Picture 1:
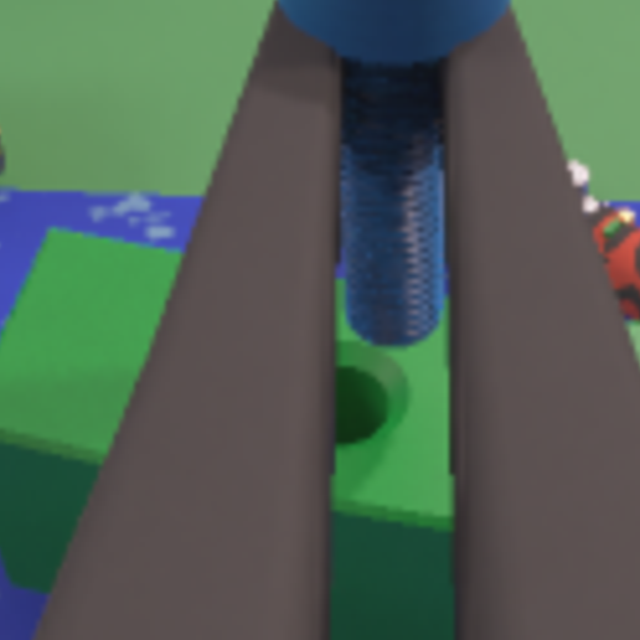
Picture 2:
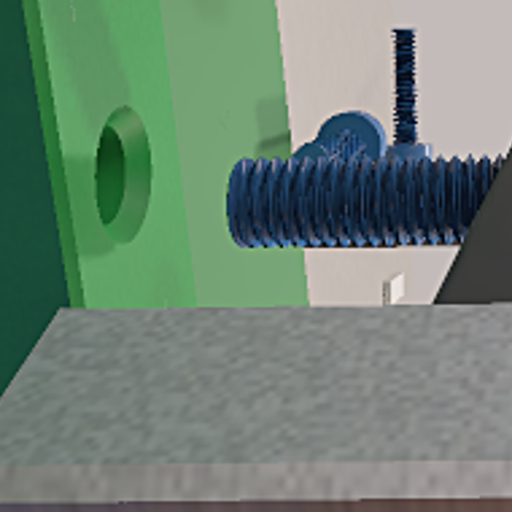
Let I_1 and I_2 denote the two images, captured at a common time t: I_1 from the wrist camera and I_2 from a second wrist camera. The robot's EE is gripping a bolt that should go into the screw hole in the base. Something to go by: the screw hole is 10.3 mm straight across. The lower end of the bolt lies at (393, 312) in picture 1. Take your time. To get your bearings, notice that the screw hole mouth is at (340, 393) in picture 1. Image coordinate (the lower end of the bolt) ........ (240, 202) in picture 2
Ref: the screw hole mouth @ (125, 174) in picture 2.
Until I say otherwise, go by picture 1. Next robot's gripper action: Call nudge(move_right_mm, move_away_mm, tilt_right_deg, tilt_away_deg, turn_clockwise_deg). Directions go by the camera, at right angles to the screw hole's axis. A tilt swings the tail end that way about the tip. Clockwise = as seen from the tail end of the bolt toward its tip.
nudge(-5.3, -2.7, 1, 1, 0)
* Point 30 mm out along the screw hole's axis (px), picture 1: (337, 198)
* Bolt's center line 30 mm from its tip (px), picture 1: (393, 96)
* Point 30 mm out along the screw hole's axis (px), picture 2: (416, 172)
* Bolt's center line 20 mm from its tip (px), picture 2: (426, 200)
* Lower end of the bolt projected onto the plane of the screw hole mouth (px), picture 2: (143, 203)
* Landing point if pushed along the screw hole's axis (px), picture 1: (392, 373)
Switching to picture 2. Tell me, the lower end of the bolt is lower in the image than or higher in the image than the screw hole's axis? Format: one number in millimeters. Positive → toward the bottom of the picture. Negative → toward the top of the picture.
3.0
